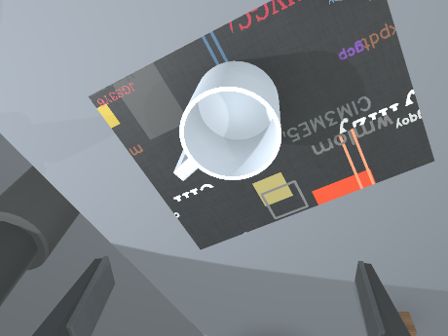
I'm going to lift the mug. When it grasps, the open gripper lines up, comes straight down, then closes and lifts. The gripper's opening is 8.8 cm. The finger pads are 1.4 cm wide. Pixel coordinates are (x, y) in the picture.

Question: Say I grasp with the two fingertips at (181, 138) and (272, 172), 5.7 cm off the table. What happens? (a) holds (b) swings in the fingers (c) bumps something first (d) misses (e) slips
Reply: a
